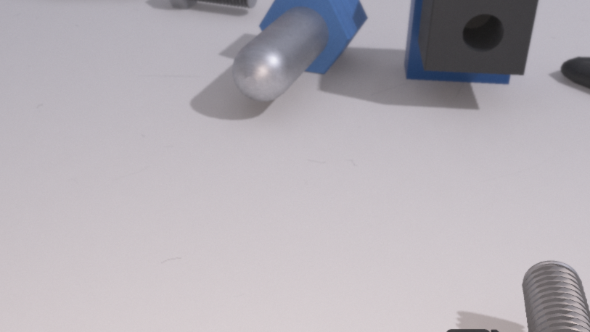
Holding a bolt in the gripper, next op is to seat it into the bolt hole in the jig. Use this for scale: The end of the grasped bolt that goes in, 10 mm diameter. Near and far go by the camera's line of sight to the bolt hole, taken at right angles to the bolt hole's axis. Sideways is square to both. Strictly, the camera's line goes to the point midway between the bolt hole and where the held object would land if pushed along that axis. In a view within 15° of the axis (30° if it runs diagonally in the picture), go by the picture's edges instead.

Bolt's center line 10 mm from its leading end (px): (558, 317)
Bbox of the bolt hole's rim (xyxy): [462, 14, 503, 51]
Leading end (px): (551, 282)
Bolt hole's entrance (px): (483, 33)
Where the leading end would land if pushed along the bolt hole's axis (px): (477, 80)
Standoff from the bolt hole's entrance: 89.1 mm

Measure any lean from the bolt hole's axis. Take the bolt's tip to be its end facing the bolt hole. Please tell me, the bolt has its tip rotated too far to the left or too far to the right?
Too far to the right.

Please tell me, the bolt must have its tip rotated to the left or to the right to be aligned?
To the left.
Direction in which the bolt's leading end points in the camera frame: [0.25, -0.38, 0.89]
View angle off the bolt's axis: 34°

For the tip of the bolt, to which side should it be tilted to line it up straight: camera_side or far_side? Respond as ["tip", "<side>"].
["tip", "camera_side"]

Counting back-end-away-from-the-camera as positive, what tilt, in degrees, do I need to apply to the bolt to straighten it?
8 degrees

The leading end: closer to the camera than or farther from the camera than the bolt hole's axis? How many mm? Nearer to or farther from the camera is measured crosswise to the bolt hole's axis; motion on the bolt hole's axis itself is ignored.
Farther, 12.9 mm

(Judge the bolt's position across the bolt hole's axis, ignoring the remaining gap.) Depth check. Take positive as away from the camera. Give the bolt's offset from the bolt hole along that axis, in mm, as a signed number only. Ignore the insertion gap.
+12.9
